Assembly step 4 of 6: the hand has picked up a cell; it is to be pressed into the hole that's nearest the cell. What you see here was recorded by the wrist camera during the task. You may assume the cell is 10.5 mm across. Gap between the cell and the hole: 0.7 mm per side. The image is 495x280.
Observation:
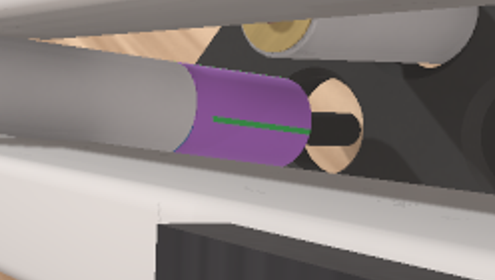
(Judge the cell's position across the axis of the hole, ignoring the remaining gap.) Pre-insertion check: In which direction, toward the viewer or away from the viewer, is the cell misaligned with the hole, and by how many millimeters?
Toward the viewer, 2.1 mm
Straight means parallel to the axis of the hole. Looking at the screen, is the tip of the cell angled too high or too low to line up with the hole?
Too low
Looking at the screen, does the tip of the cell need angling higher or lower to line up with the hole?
Higher
